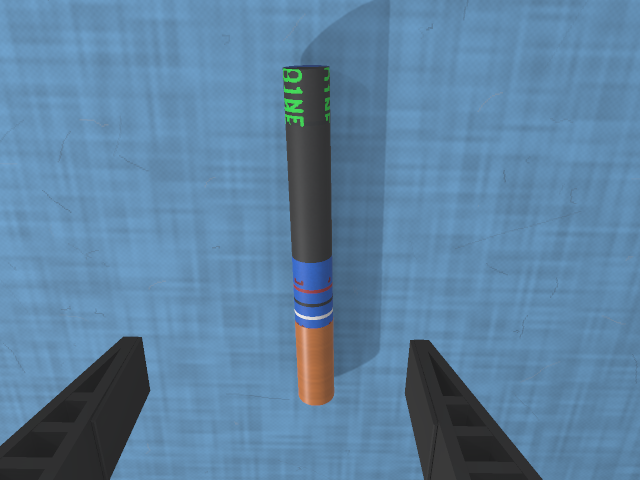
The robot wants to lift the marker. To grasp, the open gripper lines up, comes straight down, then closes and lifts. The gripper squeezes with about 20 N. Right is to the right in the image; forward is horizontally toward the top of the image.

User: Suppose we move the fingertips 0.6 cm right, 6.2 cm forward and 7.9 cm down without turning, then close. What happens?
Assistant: It's held firmly, and lifts cleanly.

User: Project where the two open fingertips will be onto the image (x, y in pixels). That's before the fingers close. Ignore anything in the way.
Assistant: (211, 76) and (400, 78)

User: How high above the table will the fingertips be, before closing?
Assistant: 0.5 cm

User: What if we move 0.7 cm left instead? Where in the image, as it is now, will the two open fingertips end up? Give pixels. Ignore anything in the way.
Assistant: (117, 364) and (378, 367)

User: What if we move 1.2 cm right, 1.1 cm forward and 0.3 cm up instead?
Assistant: (187, 335) and (462, 338)

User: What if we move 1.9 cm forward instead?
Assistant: (135, 300) and (412, 303)

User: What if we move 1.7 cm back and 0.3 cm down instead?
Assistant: (158, 406) and (401, 408)
